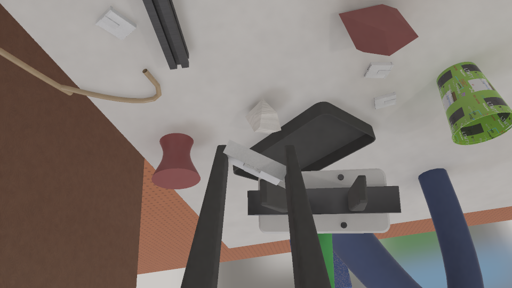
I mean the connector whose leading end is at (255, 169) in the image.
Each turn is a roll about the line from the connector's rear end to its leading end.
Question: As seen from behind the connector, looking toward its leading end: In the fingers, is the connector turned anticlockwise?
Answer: No
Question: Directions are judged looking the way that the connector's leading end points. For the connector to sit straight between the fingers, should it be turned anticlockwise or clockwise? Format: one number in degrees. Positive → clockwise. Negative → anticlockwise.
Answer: -25
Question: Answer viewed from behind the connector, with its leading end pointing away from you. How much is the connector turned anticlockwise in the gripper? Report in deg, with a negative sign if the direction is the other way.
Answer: -25
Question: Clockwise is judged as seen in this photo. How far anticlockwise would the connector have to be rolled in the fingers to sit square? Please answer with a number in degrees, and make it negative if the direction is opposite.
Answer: 25
